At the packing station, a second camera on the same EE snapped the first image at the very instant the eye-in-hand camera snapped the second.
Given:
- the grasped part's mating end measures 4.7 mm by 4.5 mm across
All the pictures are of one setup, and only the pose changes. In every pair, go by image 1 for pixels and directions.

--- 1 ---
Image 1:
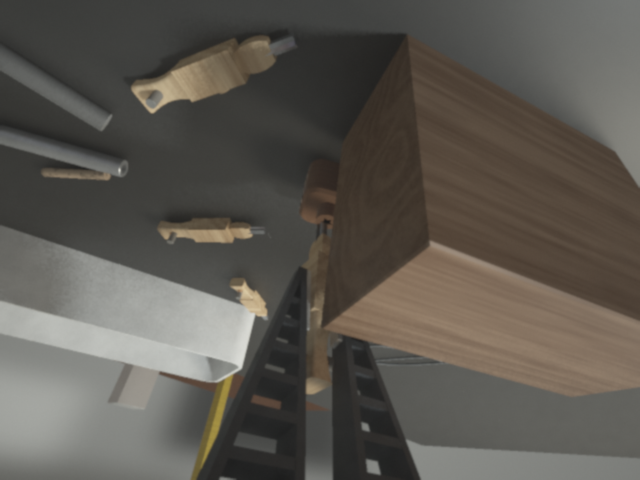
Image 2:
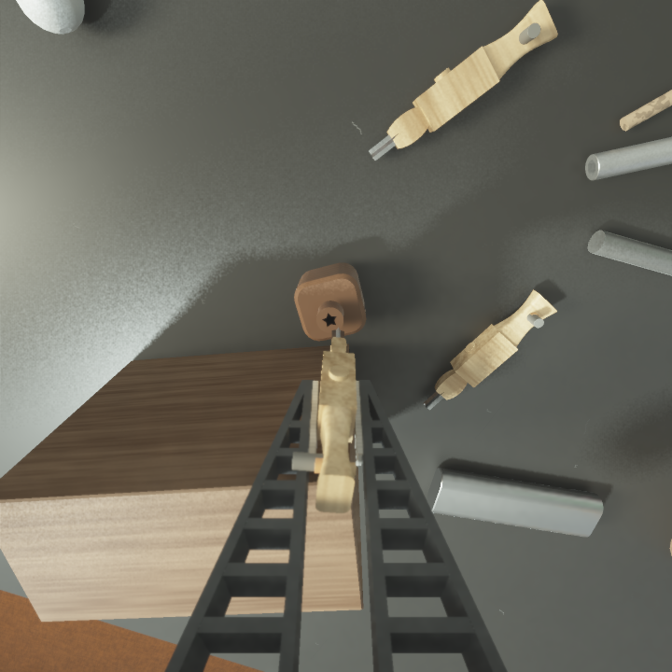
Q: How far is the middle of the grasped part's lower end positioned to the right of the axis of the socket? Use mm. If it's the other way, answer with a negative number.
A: -2
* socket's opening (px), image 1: [326, 222]
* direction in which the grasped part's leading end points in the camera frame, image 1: [0.05, -0.71, 0.70]
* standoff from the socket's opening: 5 mm

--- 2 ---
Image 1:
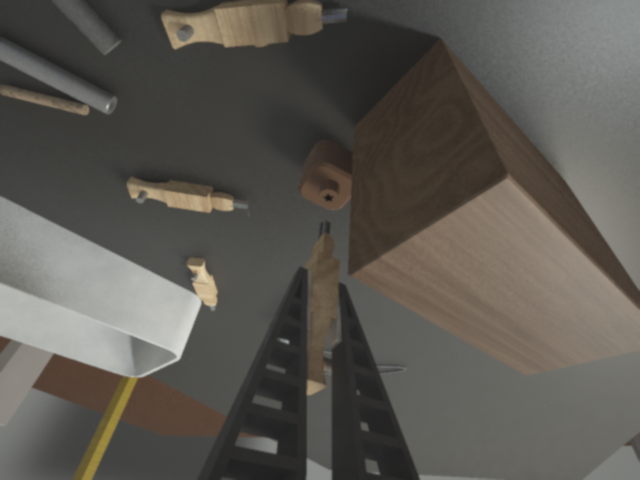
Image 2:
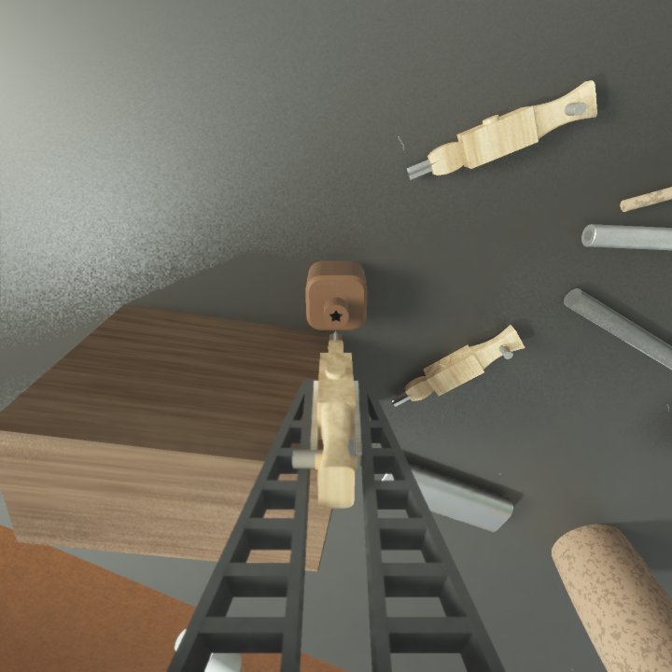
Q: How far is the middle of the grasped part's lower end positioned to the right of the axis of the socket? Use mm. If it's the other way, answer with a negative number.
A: 0
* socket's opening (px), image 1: [328, 198]
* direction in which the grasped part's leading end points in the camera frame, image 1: [0.09, -0.74, 0.67]
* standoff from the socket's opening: 18 mm

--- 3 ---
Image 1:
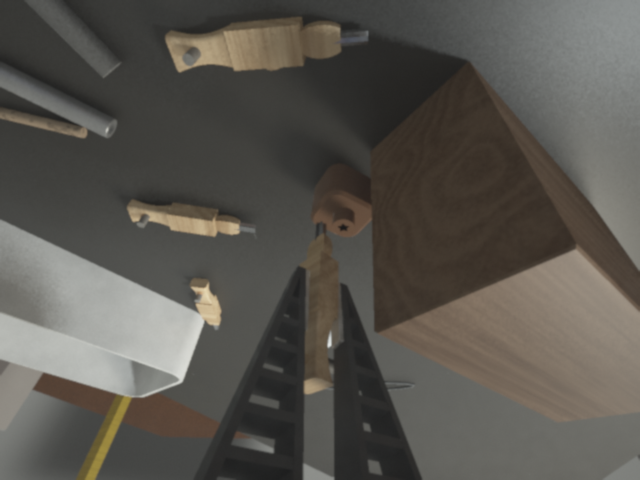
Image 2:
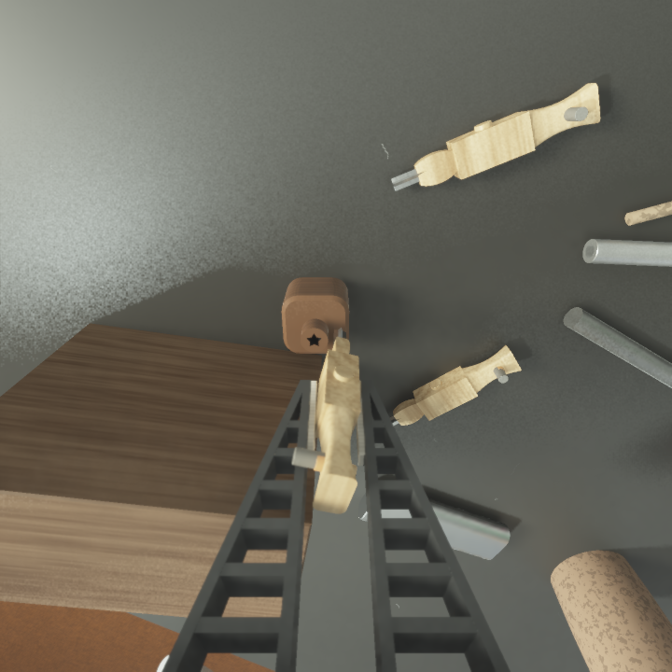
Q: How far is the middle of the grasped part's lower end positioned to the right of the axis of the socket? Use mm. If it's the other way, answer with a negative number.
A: -10
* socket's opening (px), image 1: [343, 227]
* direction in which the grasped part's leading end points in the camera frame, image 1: [0.04, -0.72, 0.70]
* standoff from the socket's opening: 0 mm

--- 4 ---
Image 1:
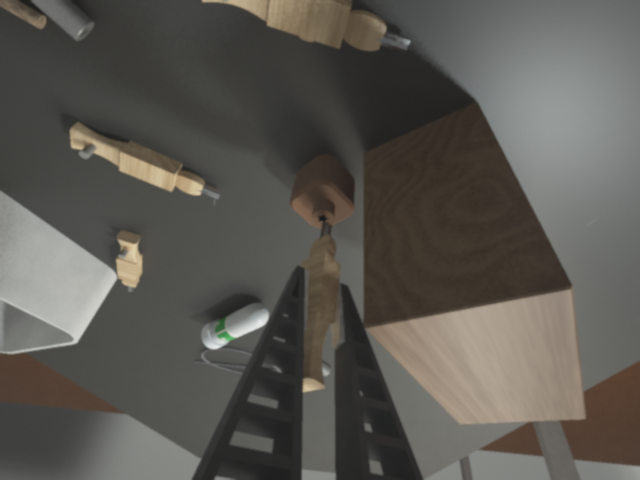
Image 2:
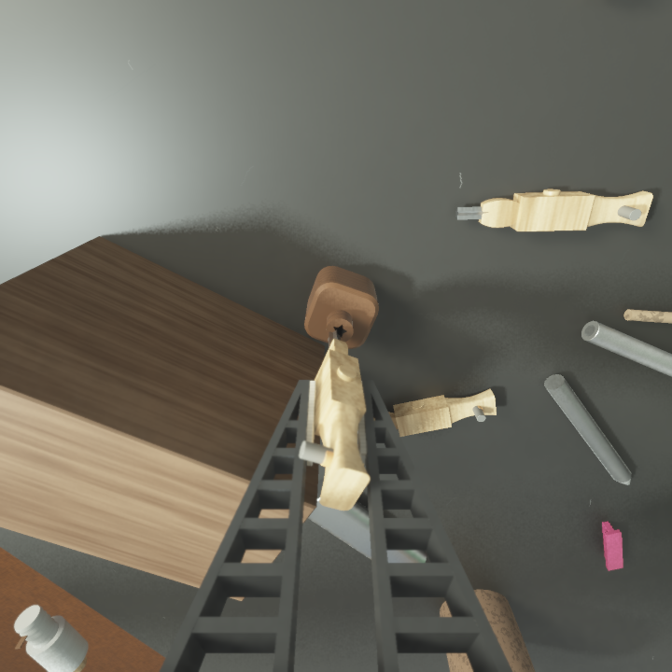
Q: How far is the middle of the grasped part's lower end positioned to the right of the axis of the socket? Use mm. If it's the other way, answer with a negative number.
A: 2
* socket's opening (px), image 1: [322, 218]
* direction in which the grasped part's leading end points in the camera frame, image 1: [0.11, -0.71, 0.69]
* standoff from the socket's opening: 3 mm

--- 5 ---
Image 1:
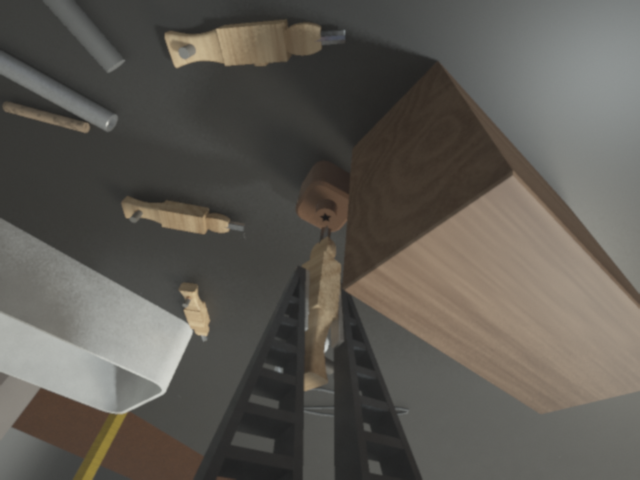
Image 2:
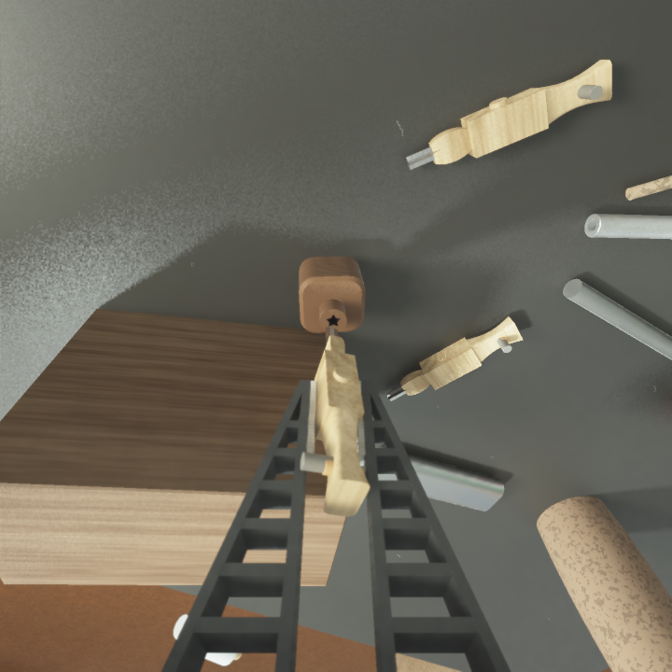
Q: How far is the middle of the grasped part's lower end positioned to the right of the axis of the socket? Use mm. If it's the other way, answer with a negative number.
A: 1
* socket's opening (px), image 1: [325, 217]
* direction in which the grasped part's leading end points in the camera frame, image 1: [0.10, -0.66, 0.74]
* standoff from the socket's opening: 7 mm

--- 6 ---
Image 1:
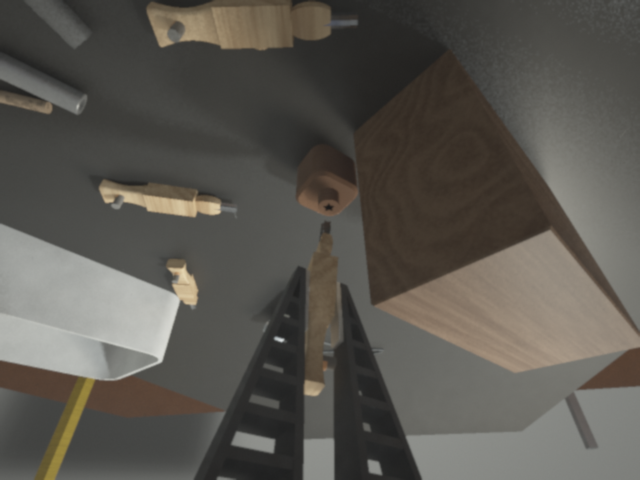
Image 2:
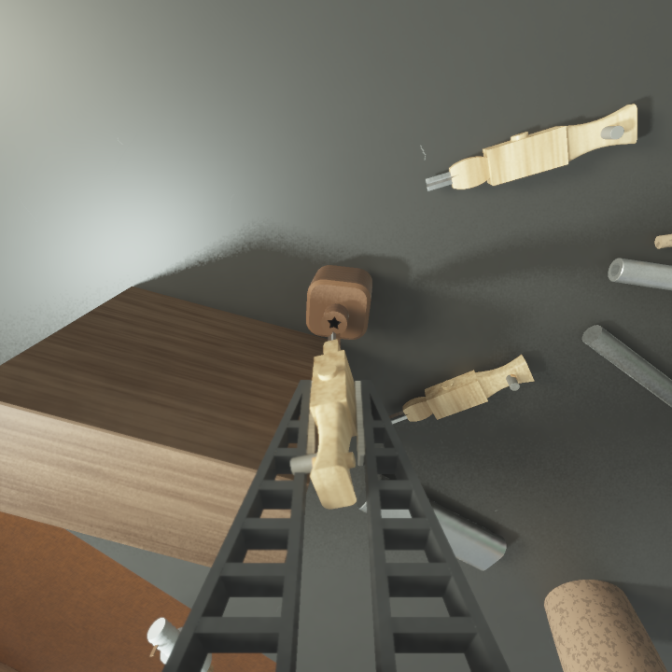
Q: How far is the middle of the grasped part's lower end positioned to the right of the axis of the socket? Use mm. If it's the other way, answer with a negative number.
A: -1
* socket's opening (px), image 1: [328, 207]
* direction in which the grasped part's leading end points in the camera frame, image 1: [0.09, -0.74, 0.67]
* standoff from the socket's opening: 11 mm
